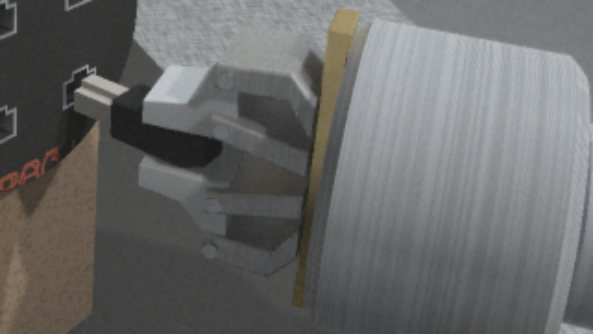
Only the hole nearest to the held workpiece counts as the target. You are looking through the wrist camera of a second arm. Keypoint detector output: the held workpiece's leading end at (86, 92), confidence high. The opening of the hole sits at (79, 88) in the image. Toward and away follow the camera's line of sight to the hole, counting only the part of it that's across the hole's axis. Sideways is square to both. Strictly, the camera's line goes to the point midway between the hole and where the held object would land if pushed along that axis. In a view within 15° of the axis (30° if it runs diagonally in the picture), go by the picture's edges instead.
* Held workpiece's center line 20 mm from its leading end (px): (138, 115)
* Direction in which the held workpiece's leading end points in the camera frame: [-0.82, -0.24, 0.51]
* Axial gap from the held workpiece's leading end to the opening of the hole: 2.1 mm
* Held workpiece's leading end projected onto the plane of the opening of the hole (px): (81, 90)
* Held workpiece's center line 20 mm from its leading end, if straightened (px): (136, 116)
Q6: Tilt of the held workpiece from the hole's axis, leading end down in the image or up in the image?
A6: Down
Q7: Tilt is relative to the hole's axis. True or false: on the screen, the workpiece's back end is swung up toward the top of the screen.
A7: True
